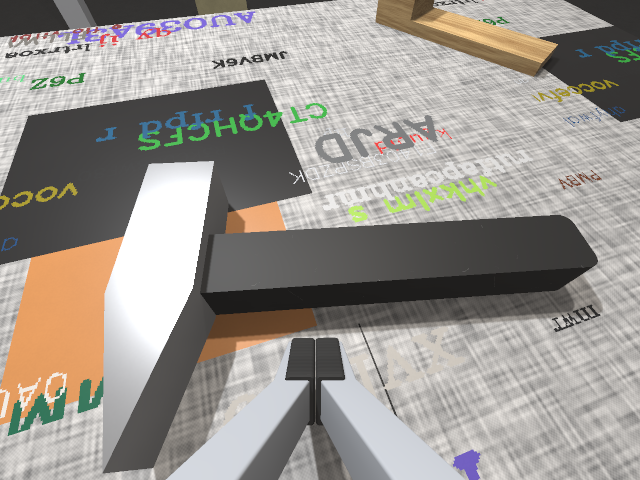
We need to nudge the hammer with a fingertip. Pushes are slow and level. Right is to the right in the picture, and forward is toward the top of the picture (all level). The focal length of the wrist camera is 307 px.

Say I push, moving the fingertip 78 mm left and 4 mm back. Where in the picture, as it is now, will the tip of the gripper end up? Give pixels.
(78, 370)

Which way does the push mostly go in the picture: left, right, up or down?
left

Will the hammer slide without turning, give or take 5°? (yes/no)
no

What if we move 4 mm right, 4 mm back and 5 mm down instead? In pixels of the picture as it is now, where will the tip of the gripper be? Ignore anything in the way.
(327, 374)

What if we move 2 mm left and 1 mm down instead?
(308, 358)
